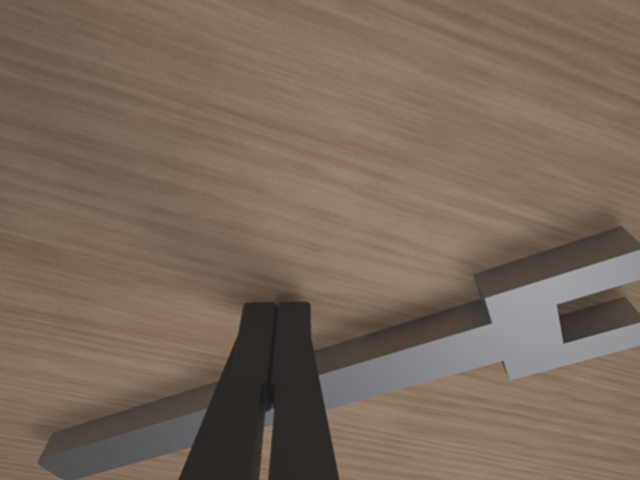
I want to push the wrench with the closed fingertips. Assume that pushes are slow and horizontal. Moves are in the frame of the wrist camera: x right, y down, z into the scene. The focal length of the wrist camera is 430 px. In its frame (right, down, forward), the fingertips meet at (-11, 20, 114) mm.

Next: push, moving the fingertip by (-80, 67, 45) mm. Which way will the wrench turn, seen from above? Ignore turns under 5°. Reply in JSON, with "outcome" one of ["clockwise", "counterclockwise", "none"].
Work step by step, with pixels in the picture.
The push goes from (278, 316) to (74, 476).
In the picture, it goes mostly left.
The center of mass is at (326, 378).
The push's line passes above the center of mass.
Pushing left, above the center of mass, turns it counterclockwise.
Answer: {"outcome": "counterclockwise"}

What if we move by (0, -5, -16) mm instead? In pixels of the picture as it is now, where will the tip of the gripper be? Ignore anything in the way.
(271, 306)

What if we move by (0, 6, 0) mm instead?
(278, 340)
